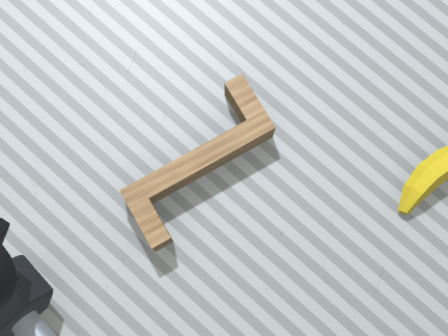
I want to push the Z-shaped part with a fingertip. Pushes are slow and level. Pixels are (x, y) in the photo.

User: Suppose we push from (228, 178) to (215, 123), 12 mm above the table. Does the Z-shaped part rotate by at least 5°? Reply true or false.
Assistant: true
